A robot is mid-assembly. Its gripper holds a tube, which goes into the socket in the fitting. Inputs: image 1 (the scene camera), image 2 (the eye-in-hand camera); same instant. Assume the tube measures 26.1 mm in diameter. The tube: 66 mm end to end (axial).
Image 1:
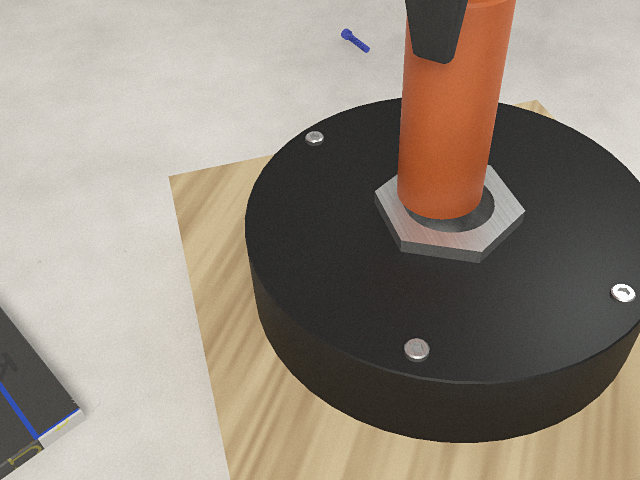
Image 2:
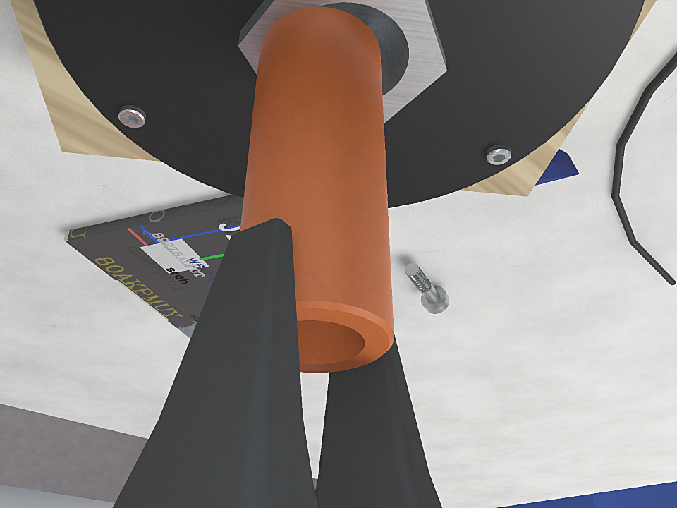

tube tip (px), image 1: (438,190)
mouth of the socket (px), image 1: (448,200)
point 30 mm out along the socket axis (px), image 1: (459,118)
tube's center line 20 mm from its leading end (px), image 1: (445,137)
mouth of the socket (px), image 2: (344,58)
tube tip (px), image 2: (320,59)
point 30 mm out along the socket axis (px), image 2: (344,165)
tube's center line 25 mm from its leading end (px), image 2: (317,146)
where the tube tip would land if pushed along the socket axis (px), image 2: (320,58)
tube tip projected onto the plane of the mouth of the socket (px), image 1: (438,190)

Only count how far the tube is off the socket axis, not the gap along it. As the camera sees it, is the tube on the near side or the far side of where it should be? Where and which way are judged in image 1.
the far side

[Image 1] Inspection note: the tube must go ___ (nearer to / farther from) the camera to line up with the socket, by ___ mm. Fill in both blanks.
Nearer to, 4 mm

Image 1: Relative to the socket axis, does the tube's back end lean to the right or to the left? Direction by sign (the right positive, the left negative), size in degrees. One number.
0

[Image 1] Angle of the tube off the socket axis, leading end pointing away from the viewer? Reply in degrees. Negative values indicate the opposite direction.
0

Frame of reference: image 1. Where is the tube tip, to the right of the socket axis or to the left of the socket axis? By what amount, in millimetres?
3 mm left

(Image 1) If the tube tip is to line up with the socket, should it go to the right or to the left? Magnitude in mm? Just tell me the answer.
3 mm right

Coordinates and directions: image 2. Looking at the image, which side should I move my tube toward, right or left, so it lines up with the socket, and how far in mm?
Right, 5 mm

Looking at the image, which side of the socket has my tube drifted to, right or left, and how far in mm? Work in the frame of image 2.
Left, 5 mm

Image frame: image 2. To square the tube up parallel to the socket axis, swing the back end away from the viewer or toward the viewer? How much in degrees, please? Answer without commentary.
0°
